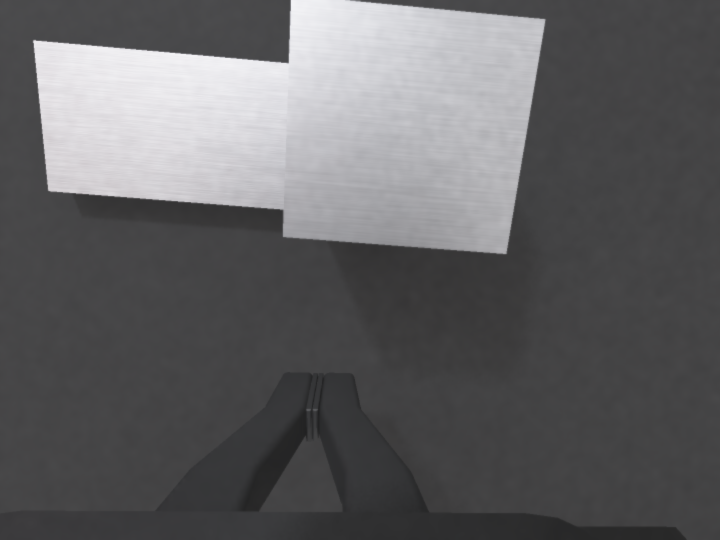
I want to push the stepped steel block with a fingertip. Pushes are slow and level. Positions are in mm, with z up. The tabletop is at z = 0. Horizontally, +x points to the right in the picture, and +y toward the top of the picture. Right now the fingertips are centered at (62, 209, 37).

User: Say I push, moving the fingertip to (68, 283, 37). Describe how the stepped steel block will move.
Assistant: It slides along with almost no turn.

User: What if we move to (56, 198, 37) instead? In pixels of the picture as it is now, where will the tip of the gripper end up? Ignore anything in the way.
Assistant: (300, 419)

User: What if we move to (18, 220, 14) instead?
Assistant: (204, 329)
